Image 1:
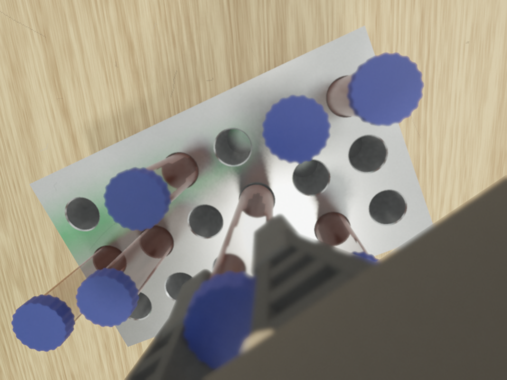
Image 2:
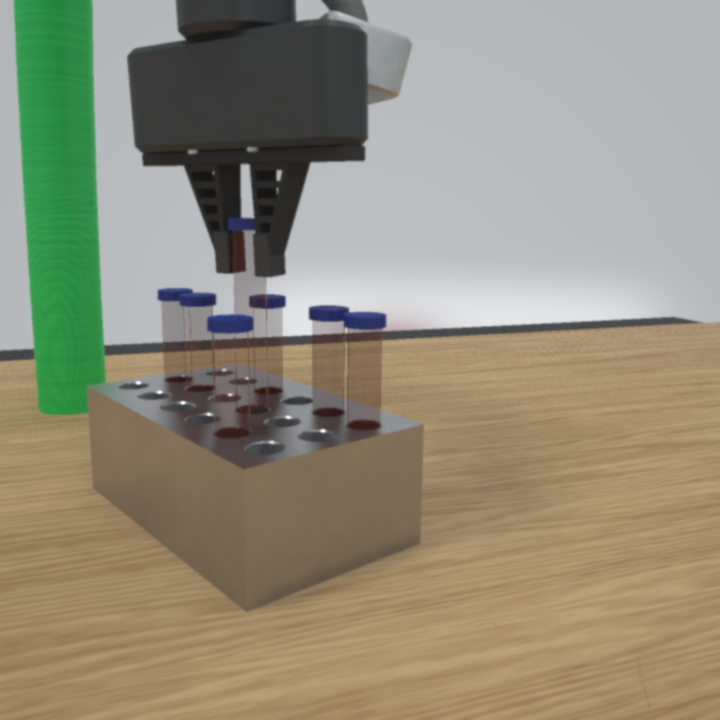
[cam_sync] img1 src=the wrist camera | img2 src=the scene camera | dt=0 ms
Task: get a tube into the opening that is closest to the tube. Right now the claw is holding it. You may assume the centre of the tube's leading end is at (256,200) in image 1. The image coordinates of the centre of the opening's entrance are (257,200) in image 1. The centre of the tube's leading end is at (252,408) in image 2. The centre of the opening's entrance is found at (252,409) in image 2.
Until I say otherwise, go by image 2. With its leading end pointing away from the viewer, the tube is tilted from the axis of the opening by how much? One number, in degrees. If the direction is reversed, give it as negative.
0
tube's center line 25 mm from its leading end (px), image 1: (253,219)
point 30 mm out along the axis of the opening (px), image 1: (252,223)
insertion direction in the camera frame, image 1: [0.05, -0.24, 0.97]
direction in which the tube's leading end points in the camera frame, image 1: [0.05, -0.24, 0.97]
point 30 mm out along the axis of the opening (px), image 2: (251,345)
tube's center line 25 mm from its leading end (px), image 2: (251,355)
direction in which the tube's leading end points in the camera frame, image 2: [-0.01, 0.98, 0.20]
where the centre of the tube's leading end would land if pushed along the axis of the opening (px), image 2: (252,409)
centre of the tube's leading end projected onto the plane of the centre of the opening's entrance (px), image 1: (256,200)
